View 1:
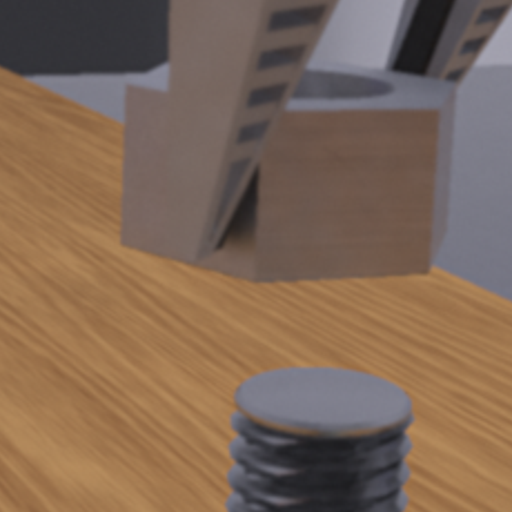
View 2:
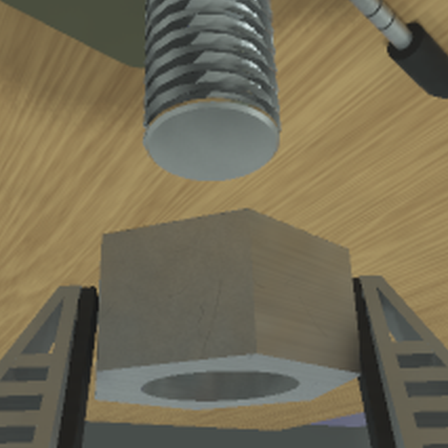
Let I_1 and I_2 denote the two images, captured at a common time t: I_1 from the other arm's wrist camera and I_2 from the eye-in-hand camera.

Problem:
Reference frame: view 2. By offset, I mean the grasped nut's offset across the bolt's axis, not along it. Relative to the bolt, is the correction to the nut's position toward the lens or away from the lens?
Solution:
Toward the lens

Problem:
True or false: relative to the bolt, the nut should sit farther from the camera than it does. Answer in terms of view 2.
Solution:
False

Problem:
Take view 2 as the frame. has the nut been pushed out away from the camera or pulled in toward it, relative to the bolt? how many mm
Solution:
pushed out away from the camera, 6 mm
